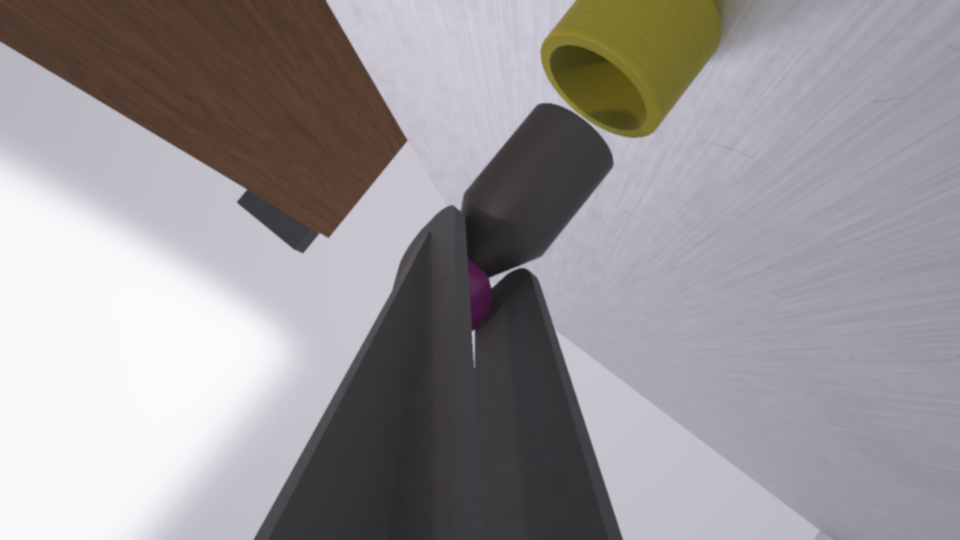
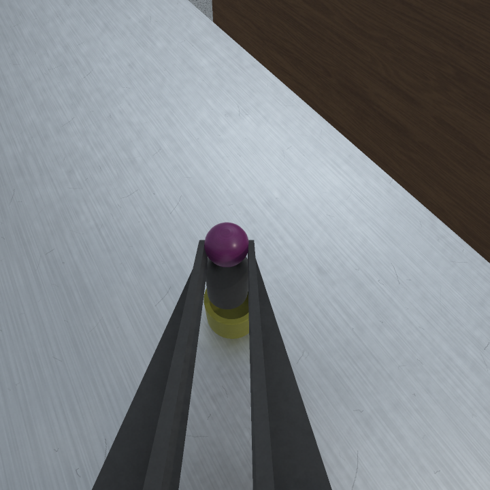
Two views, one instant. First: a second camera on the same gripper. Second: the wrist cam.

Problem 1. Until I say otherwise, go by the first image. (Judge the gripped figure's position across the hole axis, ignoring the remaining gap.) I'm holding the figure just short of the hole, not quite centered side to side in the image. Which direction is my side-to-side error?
Rightward.
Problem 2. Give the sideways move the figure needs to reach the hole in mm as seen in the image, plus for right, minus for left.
-2.5 mm
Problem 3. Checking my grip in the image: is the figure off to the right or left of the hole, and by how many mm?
Right, 2.5 mm
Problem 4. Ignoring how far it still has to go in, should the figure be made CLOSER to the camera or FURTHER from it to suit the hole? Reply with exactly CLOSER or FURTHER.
FURTHER
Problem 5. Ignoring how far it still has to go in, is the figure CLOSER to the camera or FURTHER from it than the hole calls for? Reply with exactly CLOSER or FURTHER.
CLOSER
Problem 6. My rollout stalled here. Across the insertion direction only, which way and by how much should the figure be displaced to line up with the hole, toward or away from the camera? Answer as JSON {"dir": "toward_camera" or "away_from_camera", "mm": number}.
{"dir": "away_from_camera", "mm": 1.1}
